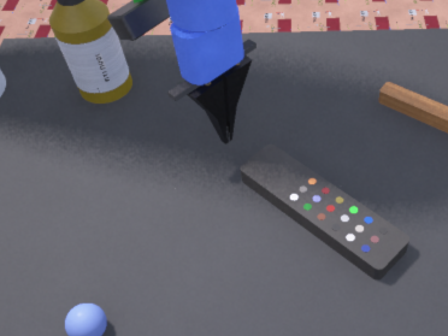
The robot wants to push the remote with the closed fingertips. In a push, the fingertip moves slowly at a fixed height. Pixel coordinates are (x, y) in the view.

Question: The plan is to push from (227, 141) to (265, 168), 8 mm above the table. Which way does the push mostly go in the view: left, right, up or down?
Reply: right

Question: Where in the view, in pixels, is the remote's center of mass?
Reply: (320, 207)

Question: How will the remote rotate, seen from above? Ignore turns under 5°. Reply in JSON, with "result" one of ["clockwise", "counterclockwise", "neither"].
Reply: {"result": "neither"}
